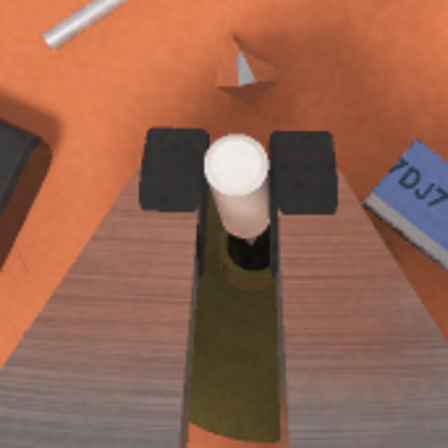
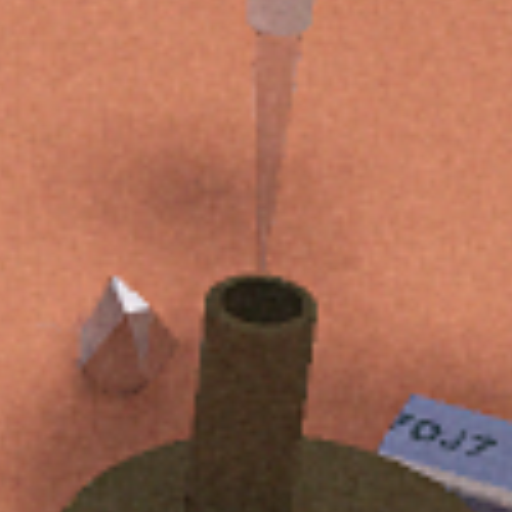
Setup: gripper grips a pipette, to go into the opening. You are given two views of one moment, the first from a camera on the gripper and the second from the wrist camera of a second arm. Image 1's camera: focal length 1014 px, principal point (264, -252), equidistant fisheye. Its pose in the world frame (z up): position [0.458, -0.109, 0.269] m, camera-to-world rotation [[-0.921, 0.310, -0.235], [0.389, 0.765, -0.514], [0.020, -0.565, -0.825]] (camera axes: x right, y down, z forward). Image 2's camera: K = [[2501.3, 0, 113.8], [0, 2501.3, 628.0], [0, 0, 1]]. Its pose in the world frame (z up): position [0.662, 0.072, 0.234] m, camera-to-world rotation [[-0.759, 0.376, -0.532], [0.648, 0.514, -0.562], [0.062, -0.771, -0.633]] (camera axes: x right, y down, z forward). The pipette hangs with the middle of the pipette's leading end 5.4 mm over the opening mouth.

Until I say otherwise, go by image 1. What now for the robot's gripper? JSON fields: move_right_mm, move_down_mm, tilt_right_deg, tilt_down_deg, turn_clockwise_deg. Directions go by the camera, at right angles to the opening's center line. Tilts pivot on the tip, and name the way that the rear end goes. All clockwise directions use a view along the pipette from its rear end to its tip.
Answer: {"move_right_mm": 0.7, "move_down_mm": 0.0, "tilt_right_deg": 2, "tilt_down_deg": 1, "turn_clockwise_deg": 0}
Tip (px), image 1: (251, 241)
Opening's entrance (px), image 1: (254, 244)
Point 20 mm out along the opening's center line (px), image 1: (255, 233)
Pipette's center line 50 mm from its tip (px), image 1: (243, 200)
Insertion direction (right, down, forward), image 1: [-0.02, 0.56, 0.82]
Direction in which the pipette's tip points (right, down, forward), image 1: [0.01, 0.58, 0.81]
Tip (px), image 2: (261, 268)
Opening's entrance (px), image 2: (261, 302)
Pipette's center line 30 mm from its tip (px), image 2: (275, 66)
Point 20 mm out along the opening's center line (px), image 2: (276, 173)
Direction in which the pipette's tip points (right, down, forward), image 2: [-0.02, 0.78, 0.63]
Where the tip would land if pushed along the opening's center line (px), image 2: (257, 302)
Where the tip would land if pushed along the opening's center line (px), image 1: (251, 244)
